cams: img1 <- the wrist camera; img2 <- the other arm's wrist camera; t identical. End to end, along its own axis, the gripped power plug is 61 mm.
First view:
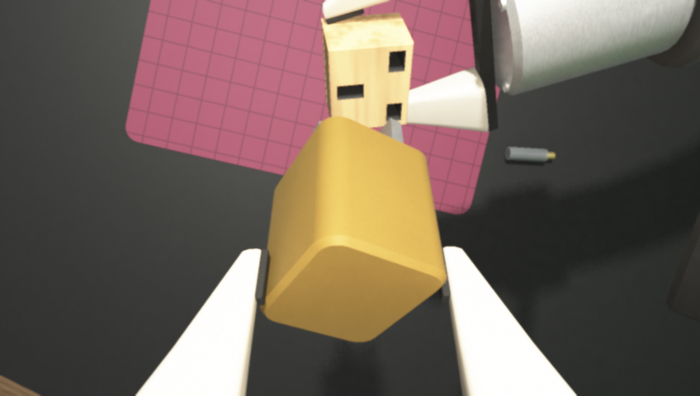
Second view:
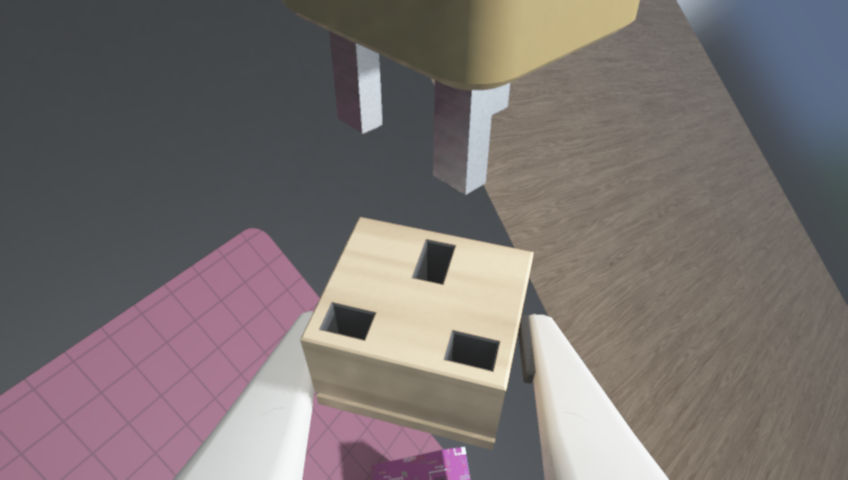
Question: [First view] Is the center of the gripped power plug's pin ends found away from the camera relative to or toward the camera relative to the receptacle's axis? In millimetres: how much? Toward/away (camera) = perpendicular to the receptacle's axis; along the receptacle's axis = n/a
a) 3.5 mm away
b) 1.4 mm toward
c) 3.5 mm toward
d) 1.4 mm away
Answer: c
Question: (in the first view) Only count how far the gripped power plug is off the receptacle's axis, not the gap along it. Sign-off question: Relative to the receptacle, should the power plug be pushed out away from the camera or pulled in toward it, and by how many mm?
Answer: Out away from the camera, 3.5 mm
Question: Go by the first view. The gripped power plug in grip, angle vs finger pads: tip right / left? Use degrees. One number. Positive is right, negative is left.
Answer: 0
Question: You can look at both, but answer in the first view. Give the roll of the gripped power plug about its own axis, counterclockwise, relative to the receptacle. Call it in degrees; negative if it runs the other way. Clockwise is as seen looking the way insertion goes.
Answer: -31
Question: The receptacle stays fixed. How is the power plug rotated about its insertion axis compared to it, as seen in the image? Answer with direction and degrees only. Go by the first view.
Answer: clockwise 31 degrees
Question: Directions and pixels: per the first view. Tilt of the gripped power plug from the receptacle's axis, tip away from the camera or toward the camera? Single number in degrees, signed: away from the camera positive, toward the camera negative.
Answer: 0
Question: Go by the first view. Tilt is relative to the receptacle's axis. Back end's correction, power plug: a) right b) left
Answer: a
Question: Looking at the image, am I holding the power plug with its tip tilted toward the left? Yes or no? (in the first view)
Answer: No
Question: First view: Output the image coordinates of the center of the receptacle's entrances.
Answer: (370, 90)
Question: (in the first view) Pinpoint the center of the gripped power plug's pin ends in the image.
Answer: (347, 137)
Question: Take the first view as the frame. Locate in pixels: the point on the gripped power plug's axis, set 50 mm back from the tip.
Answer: (349, 263)
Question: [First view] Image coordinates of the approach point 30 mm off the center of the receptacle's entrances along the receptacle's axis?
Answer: (385, 140)
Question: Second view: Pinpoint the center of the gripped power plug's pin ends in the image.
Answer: (450, 129)
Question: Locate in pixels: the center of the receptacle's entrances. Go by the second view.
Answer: (423, 292)
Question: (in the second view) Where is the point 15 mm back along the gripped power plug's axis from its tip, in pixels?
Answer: (453, 36)
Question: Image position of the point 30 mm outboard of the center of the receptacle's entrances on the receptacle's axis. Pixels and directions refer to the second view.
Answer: (423, 165)
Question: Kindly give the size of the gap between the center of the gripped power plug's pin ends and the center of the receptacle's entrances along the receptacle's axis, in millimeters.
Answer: 27.5 mm
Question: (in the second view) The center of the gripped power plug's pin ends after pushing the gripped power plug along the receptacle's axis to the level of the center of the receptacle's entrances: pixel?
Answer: (445, 243)
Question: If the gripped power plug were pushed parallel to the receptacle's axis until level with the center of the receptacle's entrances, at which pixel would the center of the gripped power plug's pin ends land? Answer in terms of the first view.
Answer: (337, 91)
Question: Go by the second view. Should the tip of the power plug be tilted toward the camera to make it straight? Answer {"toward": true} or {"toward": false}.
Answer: {"toward": false}
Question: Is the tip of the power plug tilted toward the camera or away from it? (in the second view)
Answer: toward
